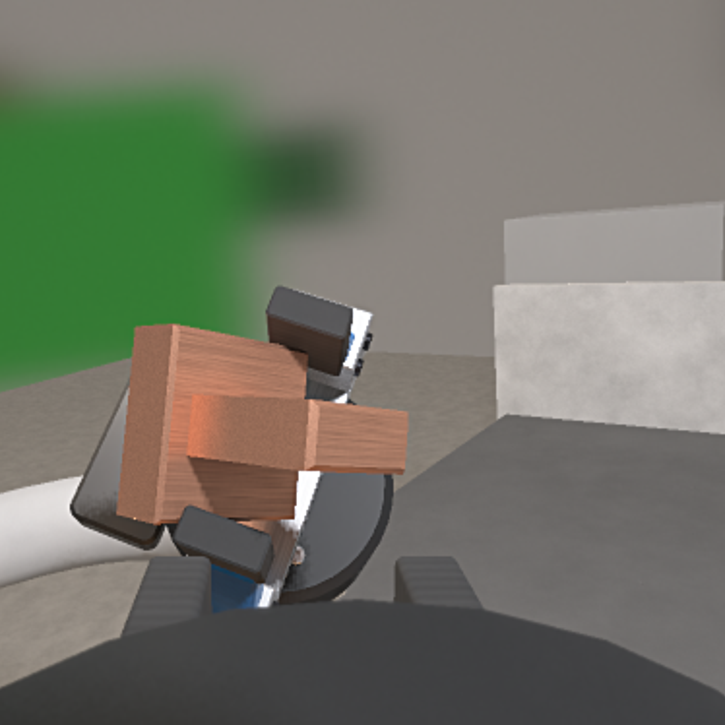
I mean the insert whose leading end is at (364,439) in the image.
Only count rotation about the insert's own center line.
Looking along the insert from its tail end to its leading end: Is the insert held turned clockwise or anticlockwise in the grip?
Clockwise
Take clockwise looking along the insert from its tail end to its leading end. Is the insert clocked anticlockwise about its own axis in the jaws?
No
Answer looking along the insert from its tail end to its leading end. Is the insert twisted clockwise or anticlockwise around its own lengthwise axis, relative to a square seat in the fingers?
Clockwise
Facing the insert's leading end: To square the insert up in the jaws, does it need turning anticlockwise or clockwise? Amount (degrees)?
Clockwise, 22 deg
